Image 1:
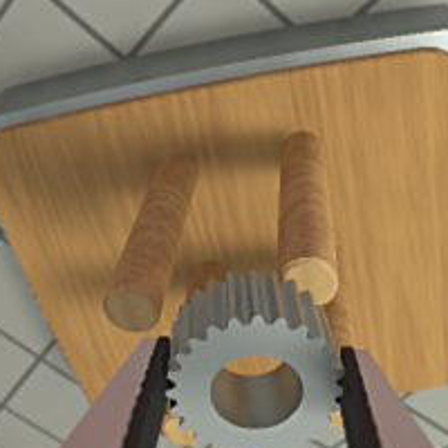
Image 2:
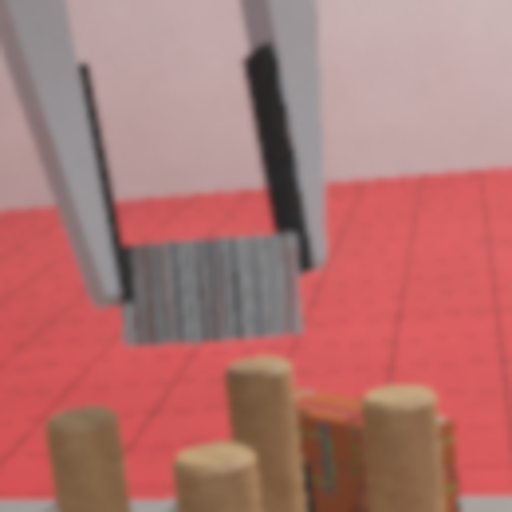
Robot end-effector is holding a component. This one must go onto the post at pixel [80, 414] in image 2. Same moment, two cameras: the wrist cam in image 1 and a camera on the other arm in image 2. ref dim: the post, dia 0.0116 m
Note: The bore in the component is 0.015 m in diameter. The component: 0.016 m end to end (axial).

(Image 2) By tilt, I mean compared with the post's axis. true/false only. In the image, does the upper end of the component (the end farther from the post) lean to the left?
false
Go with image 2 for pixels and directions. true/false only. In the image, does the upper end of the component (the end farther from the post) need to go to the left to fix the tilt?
true
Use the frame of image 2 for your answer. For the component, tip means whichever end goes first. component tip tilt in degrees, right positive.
-3
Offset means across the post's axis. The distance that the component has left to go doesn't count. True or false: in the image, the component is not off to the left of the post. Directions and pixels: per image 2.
True
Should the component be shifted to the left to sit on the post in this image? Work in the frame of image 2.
Yes
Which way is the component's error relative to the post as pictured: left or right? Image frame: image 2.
Right
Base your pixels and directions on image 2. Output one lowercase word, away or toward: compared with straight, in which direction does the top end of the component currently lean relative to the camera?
away
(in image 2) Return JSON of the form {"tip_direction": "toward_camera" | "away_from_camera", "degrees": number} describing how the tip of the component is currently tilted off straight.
{"tip_direction": "toward_camera", "degrees": 10}
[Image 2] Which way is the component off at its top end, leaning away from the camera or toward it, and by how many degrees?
Away from the camera, 10°
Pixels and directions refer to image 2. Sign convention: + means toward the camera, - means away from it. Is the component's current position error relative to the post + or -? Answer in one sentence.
The error is -.
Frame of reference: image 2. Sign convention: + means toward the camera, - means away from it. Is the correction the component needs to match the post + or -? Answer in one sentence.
The correction is +.
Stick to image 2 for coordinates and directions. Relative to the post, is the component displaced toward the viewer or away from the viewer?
Away from the viewer
